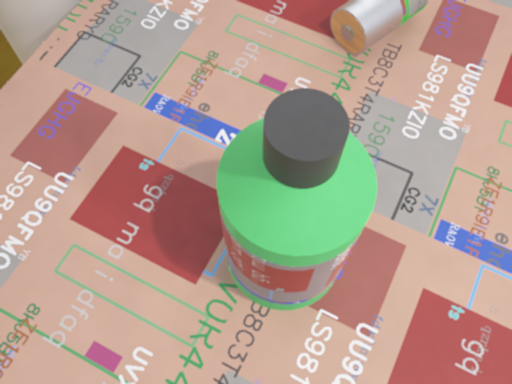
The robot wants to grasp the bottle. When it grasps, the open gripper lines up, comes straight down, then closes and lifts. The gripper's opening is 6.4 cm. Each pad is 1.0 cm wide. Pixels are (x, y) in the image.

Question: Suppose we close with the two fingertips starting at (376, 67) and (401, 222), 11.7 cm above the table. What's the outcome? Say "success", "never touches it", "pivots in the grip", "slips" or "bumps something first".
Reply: never touches it
